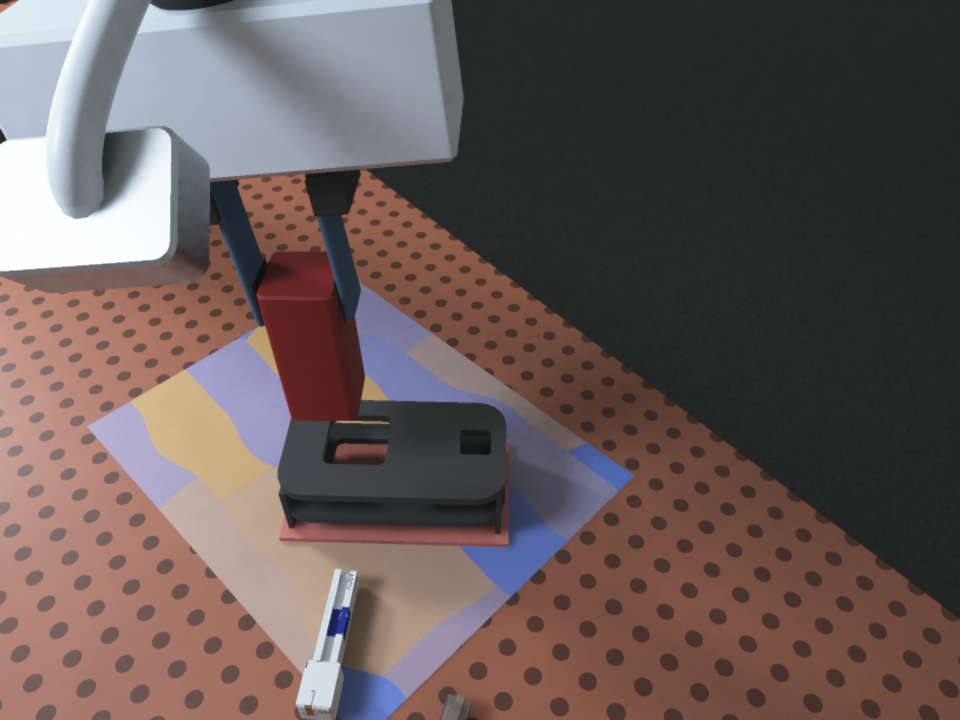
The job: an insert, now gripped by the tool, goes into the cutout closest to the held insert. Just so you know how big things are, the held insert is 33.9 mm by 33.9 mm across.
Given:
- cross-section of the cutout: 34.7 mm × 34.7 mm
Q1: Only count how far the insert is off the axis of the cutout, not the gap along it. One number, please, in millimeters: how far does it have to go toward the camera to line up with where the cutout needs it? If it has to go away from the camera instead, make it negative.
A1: -4.5 mm

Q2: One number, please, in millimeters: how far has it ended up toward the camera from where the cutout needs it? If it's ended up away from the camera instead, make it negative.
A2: +4.5 mm

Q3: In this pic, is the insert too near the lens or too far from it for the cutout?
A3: Too near

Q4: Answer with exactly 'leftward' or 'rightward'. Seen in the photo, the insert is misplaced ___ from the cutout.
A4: leftward

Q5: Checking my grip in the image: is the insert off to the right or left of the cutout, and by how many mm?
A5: Left, 10.6 mm

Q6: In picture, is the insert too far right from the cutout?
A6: No
